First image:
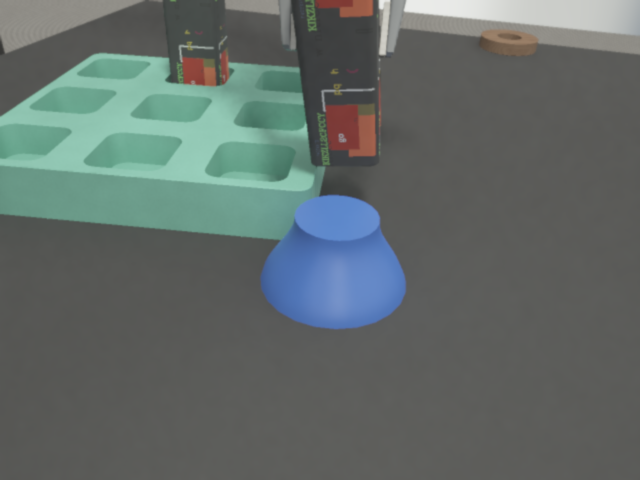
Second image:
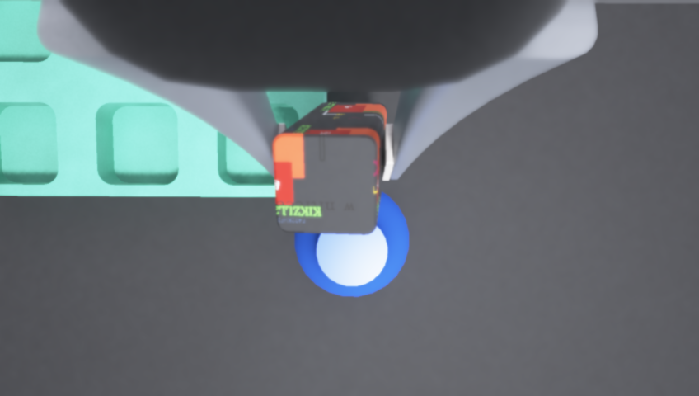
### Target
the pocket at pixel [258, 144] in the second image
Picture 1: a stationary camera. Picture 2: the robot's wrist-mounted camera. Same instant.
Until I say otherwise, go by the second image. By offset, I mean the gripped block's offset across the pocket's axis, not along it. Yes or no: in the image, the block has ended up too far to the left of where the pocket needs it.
No
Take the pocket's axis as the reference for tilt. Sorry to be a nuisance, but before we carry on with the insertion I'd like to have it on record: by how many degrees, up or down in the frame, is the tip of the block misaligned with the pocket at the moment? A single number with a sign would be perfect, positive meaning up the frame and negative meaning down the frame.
+13°
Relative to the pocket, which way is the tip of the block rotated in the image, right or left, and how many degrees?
Right, 6 degrees
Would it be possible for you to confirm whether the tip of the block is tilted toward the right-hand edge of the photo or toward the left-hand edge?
It is tilted toward the right-hand edge.
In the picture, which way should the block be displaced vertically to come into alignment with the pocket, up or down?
Down
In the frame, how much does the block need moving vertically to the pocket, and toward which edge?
3.2 mm, toward the bottom edge
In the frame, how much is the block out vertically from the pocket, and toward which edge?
3.2 mm, toward the top edge
